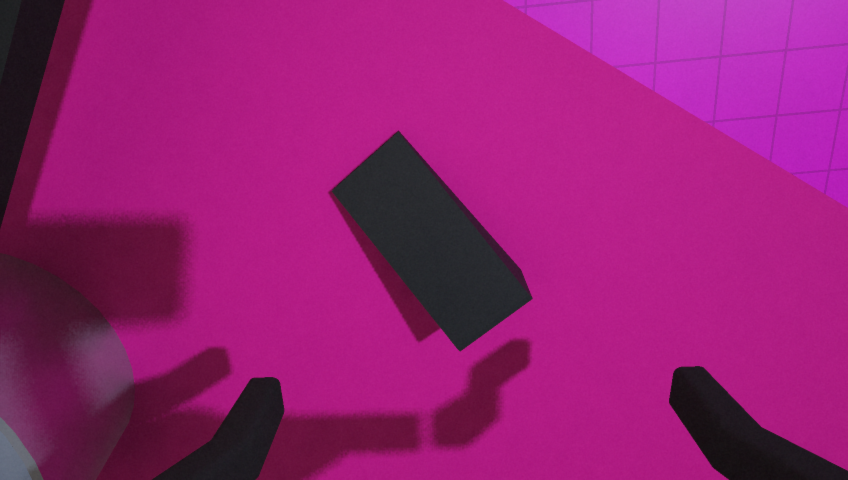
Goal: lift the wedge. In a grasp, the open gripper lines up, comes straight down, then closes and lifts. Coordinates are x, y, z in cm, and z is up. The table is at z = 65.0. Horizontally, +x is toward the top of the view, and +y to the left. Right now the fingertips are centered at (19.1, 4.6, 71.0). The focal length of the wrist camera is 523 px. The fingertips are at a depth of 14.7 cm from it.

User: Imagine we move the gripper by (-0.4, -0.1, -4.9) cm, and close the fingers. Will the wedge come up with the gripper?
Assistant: No

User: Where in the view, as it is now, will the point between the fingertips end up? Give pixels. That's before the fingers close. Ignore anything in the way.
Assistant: (466, 318)
